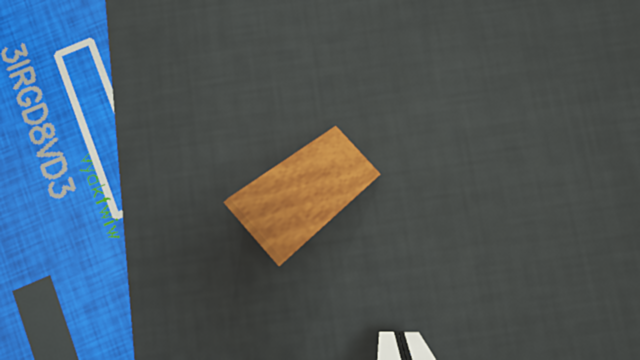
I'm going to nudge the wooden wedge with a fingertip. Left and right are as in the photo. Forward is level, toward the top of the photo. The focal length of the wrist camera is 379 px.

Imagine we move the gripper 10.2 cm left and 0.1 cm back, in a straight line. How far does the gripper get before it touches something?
All the way
